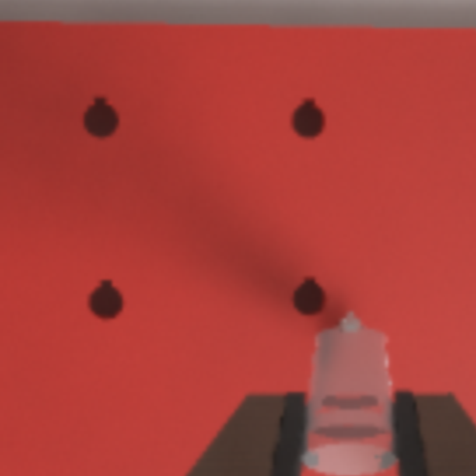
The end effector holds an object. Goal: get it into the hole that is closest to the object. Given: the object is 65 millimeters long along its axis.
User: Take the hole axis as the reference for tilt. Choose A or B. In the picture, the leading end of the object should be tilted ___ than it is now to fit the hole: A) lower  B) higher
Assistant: A
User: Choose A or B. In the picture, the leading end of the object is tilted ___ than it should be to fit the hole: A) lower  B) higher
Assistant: B
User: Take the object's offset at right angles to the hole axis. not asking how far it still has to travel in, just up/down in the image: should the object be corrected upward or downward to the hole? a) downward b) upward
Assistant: b
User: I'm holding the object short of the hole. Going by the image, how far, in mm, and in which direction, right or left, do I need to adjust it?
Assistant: 5.7 mm, left
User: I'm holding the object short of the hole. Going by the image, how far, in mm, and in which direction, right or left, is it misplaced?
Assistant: 5.7 mm, right
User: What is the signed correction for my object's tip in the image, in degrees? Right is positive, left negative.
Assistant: -9°
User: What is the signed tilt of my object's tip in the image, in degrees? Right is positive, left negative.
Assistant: 9°
